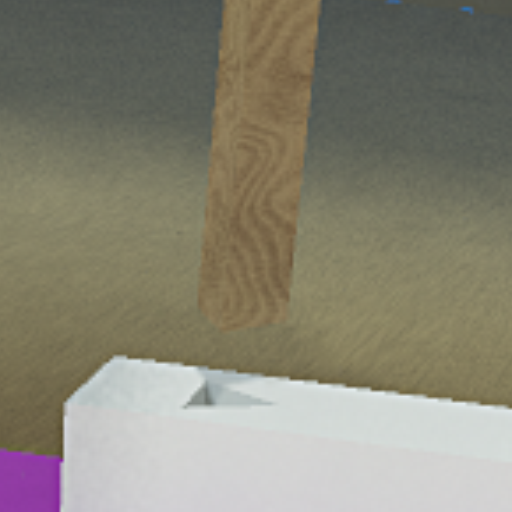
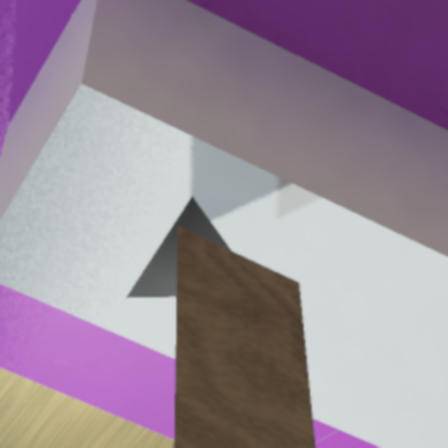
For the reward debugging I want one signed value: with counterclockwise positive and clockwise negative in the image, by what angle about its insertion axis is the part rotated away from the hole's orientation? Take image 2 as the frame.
28°
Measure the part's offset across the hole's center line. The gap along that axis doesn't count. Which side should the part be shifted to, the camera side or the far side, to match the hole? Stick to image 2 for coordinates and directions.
The far side, 5.7 mm.
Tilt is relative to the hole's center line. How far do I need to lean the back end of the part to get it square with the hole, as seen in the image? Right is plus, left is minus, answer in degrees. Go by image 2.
-2°
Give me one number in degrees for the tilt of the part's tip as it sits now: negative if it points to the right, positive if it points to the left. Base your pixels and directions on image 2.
+2°
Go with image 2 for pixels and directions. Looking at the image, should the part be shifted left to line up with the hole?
Yes
